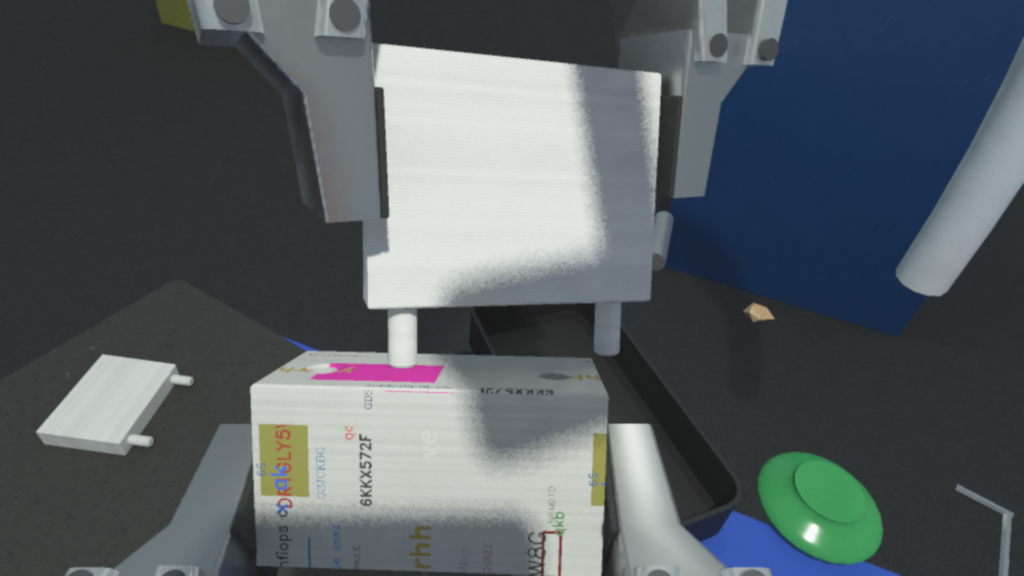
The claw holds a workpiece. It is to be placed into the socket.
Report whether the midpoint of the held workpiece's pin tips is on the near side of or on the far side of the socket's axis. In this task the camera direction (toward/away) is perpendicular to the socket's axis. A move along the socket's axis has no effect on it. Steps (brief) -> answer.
Leading end at (510, 359), socket at (437, 371)
Gap along the axis ≈ 0.1 mm
Pushed straight in, it lands at (510, 359)
Its miss has a component of 12.3 px to the far side
Scale that way ≈ 1.21 px/mm
Offset = 12.3 / 1.21 = 10.2 mm
Final answer: far side

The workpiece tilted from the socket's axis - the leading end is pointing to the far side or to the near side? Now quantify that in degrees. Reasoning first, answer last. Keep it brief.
Leading end at (510, 359)
50 mm back along its center line: (514, 122)
If it were straight, that would be at (514, 122)
The difference has a component of 0.0 px to the near side
At about 0.8 px/mm, that's 0.0 / 0.8 = 0.0 mm
Its tail end leans asin(0.0 / 50) = 0° that way
Final answer: 0°

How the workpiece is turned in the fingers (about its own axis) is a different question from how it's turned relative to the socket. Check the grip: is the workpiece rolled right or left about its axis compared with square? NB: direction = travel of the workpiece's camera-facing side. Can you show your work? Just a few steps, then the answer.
Across its leading end, its midline runs from (389, 366) to (617, 352)
Square in the fingers, that would run from (393, 371) to (607, 348)
So it's rolled about 9° left
Final answer: left

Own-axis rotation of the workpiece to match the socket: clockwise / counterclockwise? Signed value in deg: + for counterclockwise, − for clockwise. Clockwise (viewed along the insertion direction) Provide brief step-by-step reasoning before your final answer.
Across its leading end, its midline runs from (389, 366) to (617, 352)
Matched to the socket, that would run from (391, 356) to (629, 362)
So it's rolled about 19° counterclockwise
Final answer: -19

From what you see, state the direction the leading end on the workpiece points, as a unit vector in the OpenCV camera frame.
[-0.02, 0.99, 0.12]

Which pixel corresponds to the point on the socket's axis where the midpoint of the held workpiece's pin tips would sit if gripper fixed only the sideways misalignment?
(437, 370)

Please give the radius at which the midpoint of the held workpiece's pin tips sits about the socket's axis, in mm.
18.0 mm
